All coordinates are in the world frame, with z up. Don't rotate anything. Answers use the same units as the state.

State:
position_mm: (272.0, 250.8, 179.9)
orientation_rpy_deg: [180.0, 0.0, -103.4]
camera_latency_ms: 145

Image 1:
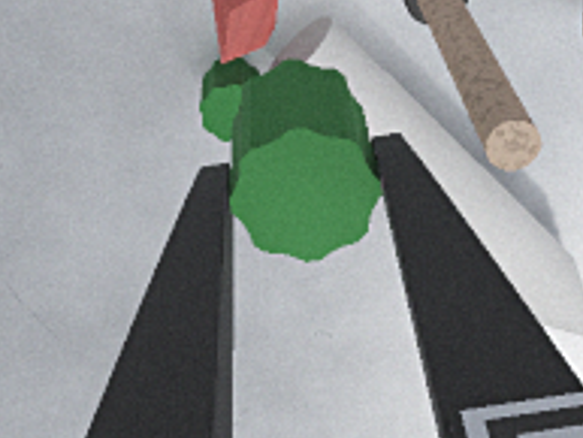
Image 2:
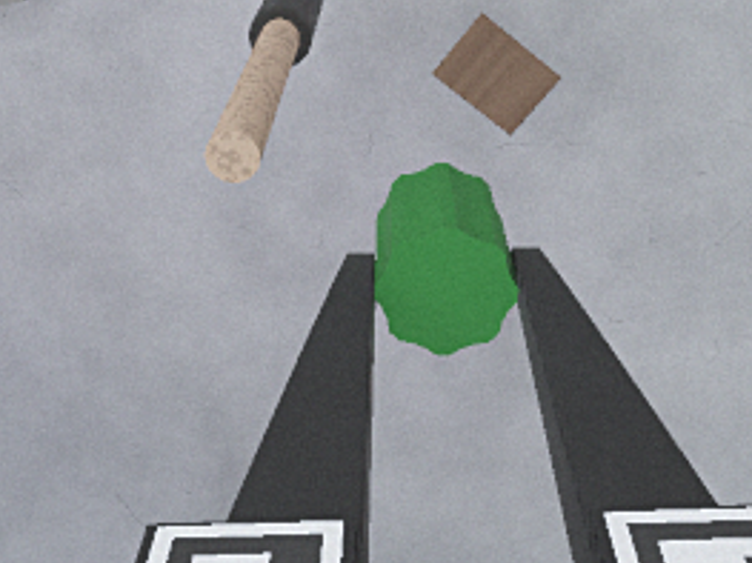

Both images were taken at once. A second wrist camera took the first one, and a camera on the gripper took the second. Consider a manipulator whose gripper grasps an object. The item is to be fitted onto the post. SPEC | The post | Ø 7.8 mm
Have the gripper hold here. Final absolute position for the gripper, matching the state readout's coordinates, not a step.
(272.0, 250.8, 179.9)
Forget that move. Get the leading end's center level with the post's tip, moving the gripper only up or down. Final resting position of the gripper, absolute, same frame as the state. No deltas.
(272.0, 250.8, 178.6)
